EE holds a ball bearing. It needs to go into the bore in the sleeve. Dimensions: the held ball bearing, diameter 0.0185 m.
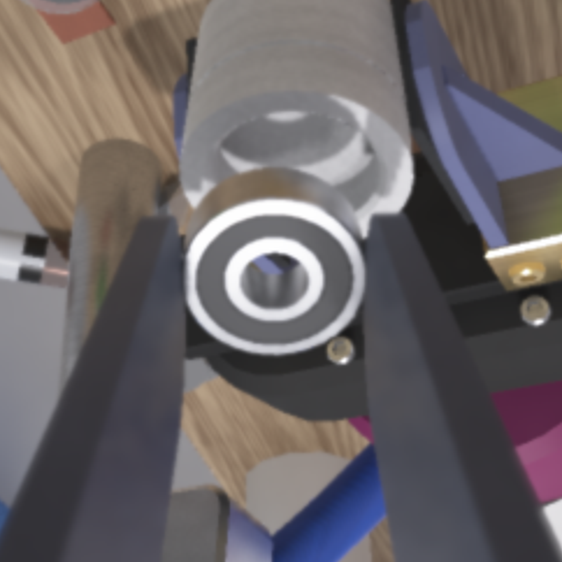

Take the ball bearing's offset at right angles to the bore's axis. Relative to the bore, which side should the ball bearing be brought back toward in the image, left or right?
Right
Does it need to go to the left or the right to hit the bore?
right
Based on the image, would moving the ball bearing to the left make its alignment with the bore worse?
Yes
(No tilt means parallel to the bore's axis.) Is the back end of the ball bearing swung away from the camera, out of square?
No
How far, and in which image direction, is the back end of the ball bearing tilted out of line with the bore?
2° to the right
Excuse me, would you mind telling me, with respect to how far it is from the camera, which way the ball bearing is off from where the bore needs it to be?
Too near the camera
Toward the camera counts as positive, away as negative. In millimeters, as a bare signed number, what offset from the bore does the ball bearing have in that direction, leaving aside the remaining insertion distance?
2
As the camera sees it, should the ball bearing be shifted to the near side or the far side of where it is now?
the far side
